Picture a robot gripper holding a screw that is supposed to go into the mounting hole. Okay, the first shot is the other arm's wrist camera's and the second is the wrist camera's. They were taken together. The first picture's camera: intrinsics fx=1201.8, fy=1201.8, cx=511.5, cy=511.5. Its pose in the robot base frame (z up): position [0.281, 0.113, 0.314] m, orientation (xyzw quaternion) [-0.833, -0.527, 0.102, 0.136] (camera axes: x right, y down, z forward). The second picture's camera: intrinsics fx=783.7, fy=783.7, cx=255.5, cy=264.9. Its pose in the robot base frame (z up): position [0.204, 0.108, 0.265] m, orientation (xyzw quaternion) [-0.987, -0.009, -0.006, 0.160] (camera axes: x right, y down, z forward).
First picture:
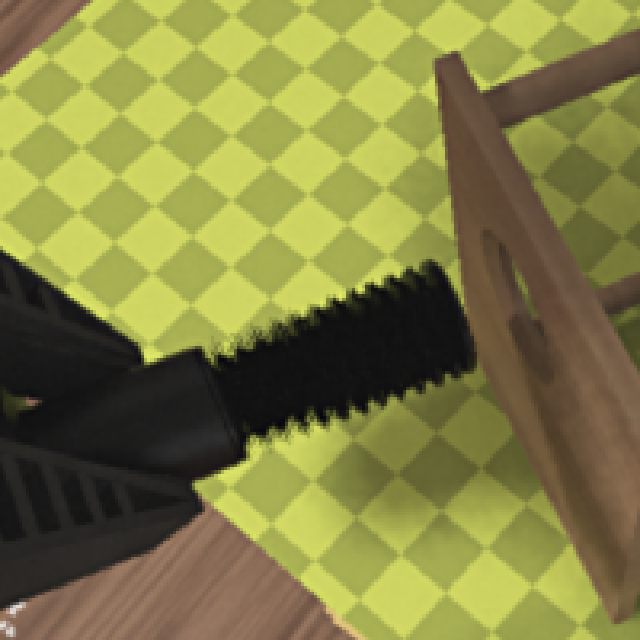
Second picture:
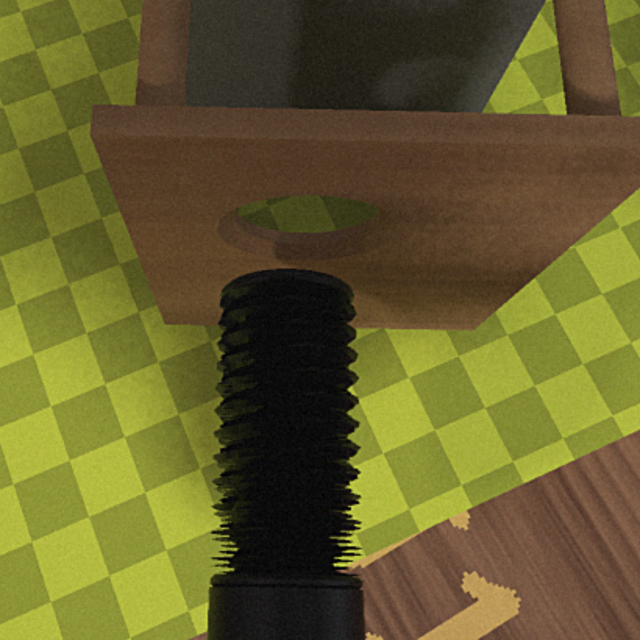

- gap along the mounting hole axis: 0.78 cm
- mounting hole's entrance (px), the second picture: (306, 231)
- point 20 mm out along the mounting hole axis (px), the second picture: (307, 398)
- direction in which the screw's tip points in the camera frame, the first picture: [0.91, -0.38, 0.19]
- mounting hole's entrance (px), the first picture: (516, 308)
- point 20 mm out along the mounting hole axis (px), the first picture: (373, 370)
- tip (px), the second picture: (287, 292)
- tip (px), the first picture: (453, 316)
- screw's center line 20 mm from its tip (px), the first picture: (306, 371)
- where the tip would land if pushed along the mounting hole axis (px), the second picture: (287, 229)
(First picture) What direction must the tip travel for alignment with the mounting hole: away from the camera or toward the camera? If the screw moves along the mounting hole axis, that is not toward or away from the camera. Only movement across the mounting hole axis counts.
toward
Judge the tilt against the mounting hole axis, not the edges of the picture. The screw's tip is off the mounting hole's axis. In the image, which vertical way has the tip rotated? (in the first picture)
Down
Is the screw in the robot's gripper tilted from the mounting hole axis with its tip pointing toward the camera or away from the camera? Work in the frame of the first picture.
away
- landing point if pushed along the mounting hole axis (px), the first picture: (508, 292)
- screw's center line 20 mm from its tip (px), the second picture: (286, 468)
